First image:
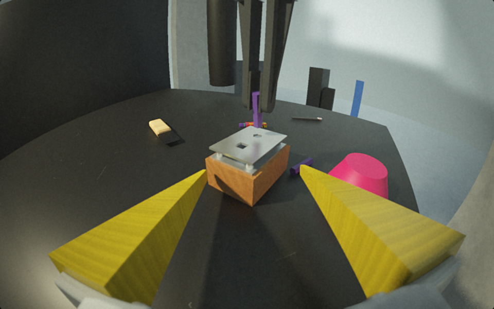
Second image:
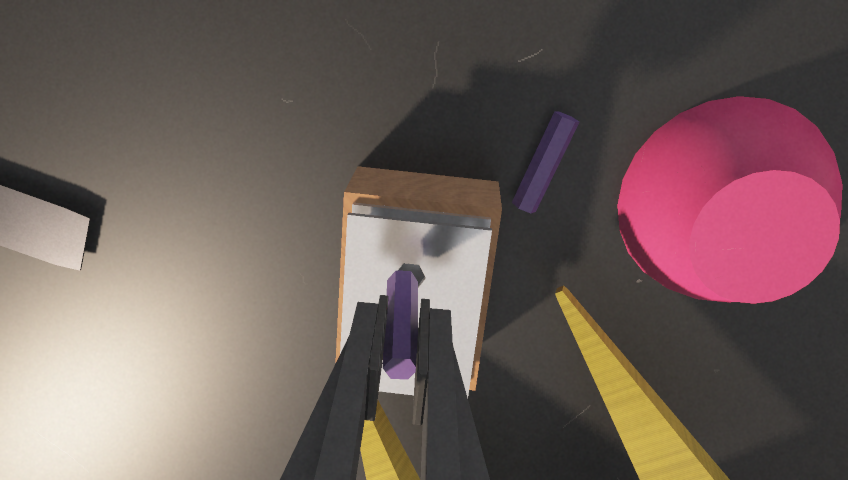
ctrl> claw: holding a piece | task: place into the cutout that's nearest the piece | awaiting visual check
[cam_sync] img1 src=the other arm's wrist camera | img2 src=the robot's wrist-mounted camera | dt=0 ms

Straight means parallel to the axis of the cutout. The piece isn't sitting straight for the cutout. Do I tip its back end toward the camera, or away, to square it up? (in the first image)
Away

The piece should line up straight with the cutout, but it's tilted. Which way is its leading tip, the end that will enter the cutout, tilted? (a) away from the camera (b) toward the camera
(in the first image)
a

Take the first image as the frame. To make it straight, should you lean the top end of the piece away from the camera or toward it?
away

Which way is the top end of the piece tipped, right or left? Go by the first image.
It's tipped left.

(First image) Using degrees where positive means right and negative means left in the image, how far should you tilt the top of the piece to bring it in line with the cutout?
3°

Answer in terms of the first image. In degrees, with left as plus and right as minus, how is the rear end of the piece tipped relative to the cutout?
+3°

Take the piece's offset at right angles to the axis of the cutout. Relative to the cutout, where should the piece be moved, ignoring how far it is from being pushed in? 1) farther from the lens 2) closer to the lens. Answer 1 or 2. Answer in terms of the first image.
2

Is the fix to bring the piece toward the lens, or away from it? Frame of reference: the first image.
Toward the lens, 3 mm.

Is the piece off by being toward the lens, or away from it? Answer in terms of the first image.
Away from the lens, 3 mm.
